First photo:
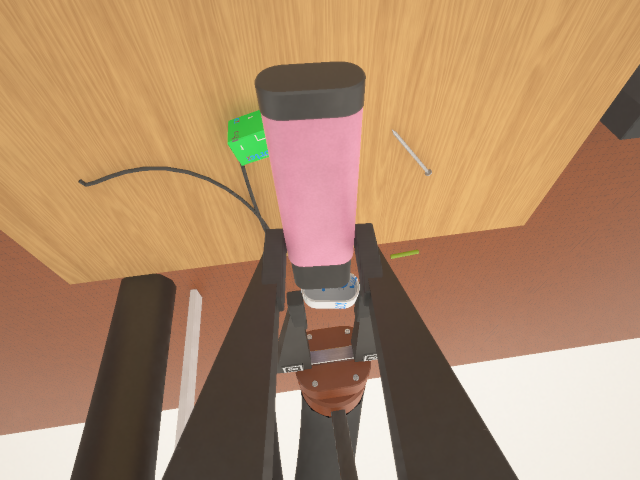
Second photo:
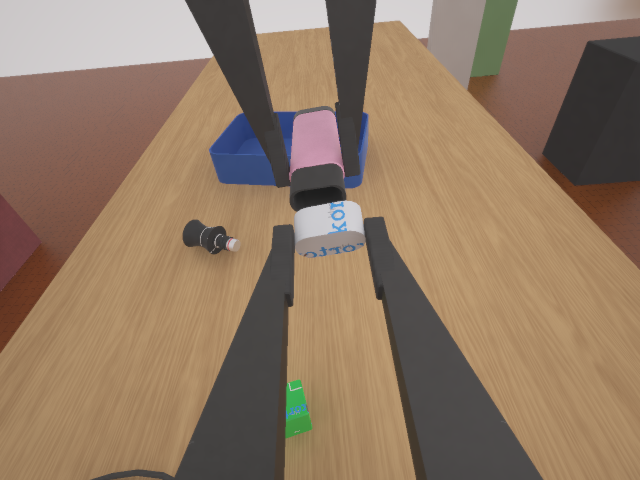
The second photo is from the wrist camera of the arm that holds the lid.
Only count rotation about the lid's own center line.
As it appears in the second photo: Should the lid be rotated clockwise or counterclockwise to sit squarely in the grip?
clockwise
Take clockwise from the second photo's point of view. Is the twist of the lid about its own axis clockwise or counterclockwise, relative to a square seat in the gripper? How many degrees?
counterclockwise, 9 degrees
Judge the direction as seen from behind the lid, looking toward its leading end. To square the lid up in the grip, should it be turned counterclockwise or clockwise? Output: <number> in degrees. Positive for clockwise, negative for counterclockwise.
9
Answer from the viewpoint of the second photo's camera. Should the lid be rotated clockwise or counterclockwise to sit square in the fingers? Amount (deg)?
clockwise, 9 degrees
